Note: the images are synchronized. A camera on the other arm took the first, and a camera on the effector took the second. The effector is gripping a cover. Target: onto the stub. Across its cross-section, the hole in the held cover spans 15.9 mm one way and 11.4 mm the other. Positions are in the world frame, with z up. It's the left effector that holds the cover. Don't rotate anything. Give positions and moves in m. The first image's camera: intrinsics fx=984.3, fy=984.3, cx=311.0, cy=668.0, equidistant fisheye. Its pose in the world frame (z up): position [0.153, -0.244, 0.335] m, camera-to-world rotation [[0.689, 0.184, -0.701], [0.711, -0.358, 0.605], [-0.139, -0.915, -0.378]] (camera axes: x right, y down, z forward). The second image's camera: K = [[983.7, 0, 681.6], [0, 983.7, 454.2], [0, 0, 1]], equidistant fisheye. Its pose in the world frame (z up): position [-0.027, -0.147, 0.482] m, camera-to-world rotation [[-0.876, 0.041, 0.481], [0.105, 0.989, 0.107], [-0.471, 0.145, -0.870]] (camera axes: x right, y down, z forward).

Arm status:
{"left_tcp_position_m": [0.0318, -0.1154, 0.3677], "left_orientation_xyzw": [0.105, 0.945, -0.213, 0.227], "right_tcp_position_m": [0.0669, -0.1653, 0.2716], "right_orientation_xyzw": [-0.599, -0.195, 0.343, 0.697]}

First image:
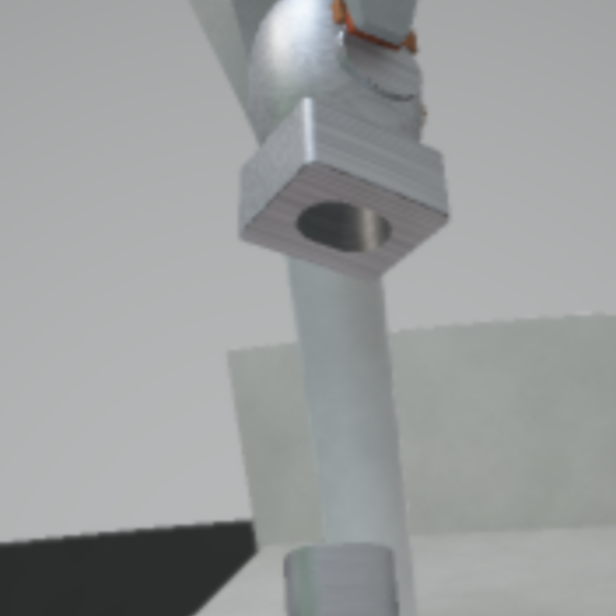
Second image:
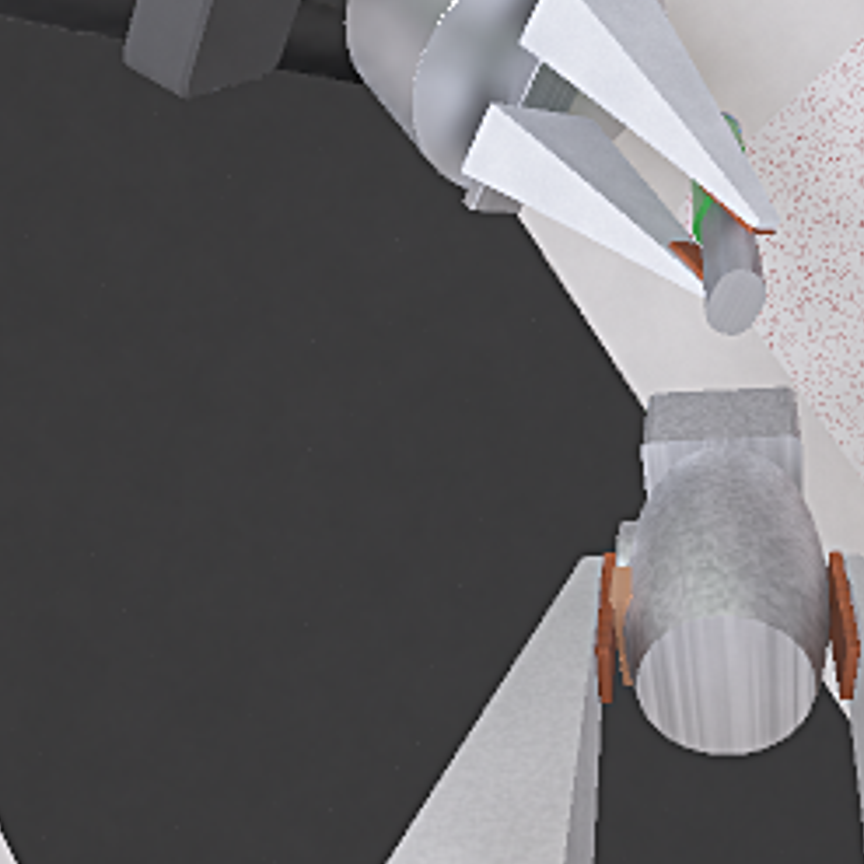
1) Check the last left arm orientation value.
[0.105, 0.945, -0.213, 0.227]
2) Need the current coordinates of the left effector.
[0.0318, -0.1154, 0.3677]
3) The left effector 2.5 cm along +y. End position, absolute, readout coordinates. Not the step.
[0.0318, -0.0904, 0.3677]
